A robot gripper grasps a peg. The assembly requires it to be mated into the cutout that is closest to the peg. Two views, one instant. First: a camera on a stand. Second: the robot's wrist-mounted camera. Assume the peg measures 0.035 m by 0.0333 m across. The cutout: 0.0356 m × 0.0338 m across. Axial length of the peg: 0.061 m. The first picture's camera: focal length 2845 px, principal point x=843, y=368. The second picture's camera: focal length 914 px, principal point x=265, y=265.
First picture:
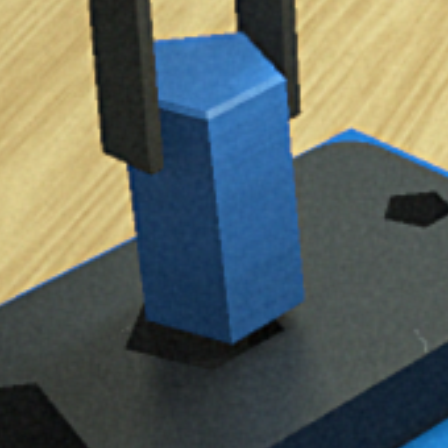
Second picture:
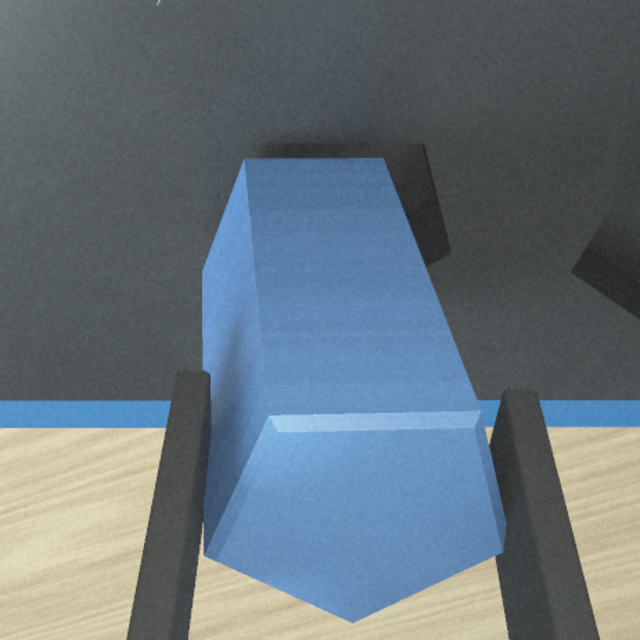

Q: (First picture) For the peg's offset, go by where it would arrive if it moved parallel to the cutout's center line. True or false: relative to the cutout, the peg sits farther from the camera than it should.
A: True
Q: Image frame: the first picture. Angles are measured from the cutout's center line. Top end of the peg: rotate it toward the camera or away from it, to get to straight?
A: Away
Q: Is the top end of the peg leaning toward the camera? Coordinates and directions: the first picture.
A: Yes
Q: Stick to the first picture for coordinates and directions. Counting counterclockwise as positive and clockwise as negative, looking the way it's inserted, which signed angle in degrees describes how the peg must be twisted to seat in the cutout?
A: 2°
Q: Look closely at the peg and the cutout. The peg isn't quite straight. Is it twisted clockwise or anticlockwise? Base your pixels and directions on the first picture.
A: clockwise
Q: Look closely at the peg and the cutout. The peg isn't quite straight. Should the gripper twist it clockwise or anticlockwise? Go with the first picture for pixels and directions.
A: anticlockwise
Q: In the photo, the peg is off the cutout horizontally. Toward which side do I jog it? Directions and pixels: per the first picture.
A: The left side
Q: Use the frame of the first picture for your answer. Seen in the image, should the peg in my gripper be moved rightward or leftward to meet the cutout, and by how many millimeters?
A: Leftward, 5.2 mm
